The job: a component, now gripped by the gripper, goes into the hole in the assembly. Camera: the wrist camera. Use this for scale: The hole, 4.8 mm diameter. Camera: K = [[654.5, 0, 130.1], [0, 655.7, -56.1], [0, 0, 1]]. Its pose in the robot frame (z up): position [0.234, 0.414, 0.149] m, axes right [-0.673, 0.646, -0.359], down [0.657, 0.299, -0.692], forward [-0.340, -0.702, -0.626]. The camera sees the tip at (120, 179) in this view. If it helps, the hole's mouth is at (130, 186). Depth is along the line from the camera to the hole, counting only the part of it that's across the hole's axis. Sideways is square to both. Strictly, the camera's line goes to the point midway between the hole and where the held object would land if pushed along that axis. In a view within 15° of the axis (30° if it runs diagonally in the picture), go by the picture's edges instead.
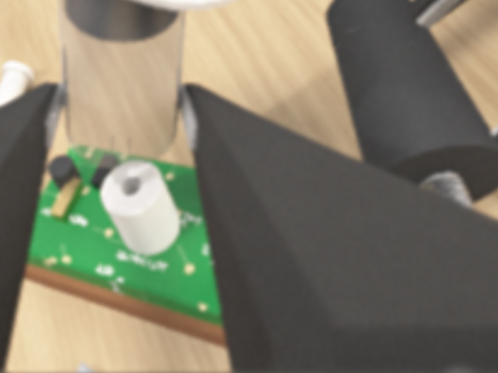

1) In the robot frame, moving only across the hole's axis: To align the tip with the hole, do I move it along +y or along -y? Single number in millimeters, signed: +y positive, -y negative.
0.3
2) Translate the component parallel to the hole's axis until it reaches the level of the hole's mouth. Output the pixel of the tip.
(125, 189)
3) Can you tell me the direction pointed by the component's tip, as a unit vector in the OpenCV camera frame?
[-0.02, 0.84, 0.54]
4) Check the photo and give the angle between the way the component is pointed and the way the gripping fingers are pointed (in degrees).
63°
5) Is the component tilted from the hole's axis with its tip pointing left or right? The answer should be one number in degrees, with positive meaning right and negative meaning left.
-17
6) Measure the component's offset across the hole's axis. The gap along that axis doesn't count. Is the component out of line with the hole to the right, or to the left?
left
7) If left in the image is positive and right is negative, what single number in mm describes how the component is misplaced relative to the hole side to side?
+1.3 mm
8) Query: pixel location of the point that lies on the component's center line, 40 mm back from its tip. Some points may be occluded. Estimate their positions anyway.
(122, 34)
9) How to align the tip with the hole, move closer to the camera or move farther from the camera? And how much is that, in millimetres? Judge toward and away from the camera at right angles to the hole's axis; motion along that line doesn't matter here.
Farther, 0.1 mm
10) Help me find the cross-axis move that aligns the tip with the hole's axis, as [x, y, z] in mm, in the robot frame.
[-1.3, 0.3, -0.2]
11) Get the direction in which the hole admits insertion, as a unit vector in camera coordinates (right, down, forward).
[0.30, 0.80, 0.53]
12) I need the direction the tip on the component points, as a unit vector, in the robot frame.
[0.38, -0.14, -0.91]
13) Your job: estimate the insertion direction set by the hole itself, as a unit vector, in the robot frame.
[0.14, 0.06, -0.99]
